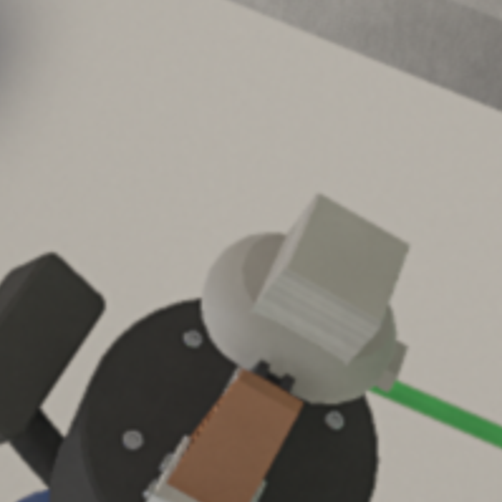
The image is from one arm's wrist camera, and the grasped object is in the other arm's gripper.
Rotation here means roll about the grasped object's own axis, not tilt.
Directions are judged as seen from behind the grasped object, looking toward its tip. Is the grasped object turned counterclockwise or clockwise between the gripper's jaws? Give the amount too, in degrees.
Clockwise, 4°
